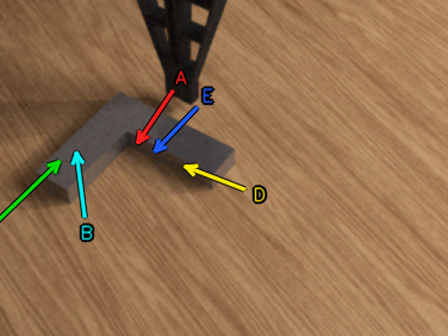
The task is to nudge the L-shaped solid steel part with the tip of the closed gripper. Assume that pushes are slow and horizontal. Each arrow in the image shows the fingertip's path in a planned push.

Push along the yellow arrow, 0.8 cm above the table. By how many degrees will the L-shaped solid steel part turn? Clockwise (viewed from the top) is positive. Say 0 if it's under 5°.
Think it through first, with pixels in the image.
The push goes from (244, 189) to (186, 166).
In the image, it goes mostly left.
The center of mass is at (133, 146).
The push's line passes through the center of mass.
Pushing left, through the center of mass, slides it with almost no turn.
Answer: 0
